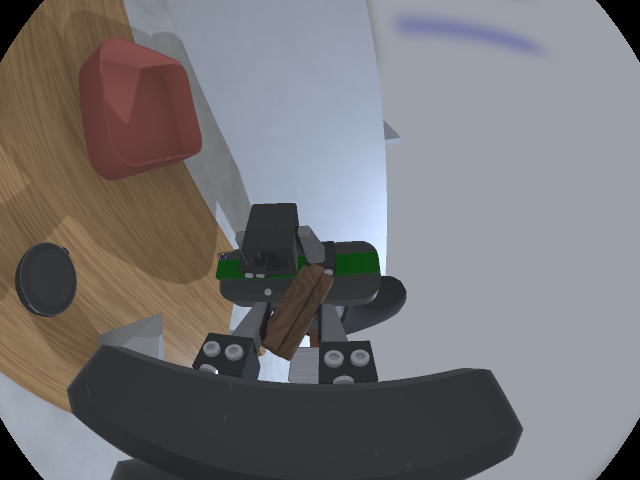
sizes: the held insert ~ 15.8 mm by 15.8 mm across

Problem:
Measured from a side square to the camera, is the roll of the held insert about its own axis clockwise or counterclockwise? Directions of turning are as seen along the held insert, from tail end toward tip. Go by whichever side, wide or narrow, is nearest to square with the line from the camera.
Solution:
Counterclockwise
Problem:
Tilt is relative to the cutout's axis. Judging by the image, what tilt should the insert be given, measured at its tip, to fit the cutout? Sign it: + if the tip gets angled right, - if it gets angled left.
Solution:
-26°
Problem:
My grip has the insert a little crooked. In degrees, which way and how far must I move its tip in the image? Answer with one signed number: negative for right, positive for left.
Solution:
26°
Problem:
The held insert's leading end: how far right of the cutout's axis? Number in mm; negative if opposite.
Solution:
24.0
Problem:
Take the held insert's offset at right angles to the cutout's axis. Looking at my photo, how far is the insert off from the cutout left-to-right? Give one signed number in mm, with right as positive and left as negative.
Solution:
+24.0 mm
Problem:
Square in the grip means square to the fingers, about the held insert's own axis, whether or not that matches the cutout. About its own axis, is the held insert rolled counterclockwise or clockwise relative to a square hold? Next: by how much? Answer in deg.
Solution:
0 degrees
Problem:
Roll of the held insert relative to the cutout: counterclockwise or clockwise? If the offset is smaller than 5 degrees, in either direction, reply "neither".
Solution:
neither
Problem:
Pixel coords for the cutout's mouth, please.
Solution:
[270, 262]
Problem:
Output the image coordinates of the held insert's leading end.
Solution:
[319, 273]
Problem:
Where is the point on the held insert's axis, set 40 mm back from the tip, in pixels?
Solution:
[276, 345]
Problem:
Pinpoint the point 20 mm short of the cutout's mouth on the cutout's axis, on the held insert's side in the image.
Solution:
[265, 300]
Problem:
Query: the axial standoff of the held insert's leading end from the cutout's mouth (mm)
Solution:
4.8 mm
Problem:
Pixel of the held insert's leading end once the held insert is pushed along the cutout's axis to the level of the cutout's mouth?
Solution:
[318, 264]
